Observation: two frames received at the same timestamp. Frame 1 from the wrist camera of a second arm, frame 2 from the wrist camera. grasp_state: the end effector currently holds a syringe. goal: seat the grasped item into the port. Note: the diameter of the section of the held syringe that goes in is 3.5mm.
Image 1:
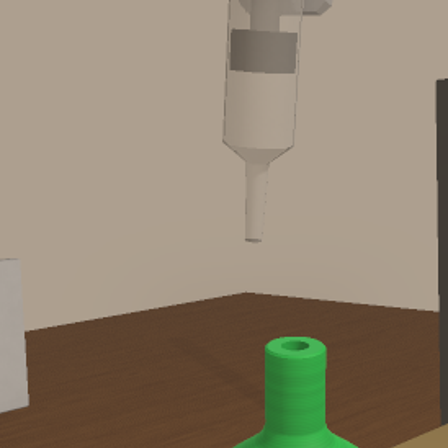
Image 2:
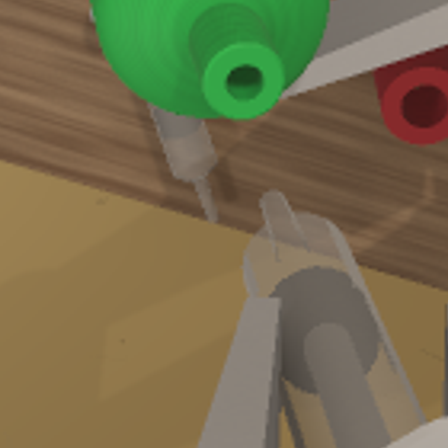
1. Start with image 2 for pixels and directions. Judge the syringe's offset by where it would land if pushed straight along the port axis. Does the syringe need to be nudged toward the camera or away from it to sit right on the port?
Toward it
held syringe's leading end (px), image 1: (253, 240)
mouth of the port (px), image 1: (295, 345)
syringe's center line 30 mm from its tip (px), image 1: (263, 48)
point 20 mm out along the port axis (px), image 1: (295, 224)
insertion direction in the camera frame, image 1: [0.00, 0.97, 0.24]
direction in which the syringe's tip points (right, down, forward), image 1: [-0.06, 0.97, 0.24]
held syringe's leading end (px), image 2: (273, 202)
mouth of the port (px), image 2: (244, 82)
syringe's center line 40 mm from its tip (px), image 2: (342, 385)
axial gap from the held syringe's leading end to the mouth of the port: 17 mm
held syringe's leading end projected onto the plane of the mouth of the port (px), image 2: (248, 136)
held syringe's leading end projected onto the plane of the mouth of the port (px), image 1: (254, 341)
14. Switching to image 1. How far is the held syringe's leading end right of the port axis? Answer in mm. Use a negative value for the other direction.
-7
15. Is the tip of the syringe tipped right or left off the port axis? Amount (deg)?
left, 3.6°
